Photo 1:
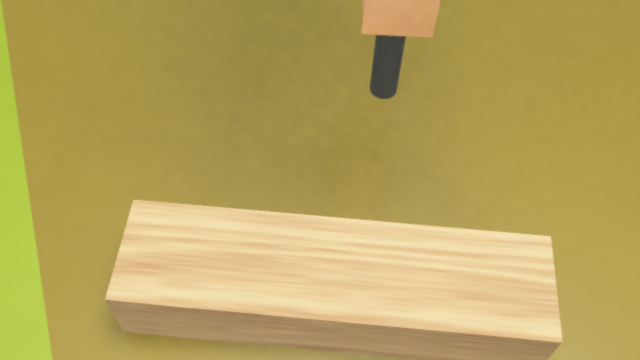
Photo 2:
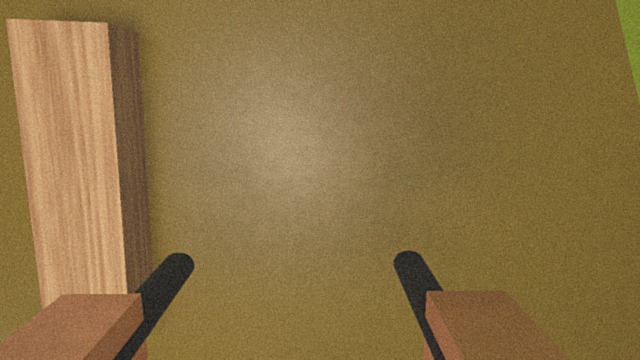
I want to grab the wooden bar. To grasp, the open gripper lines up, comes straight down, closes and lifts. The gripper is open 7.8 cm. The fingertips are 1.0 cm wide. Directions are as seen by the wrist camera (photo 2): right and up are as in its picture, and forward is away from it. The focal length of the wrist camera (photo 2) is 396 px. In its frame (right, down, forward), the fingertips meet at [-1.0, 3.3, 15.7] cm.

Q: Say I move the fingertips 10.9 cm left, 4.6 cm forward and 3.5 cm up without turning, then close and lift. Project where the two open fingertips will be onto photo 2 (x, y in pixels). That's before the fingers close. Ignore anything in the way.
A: [10, 176] and [163, 175]

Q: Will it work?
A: Yes

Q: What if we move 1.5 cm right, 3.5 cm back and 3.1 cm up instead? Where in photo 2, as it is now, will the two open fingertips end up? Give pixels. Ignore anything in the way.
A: [209, 186] and [461, 184]
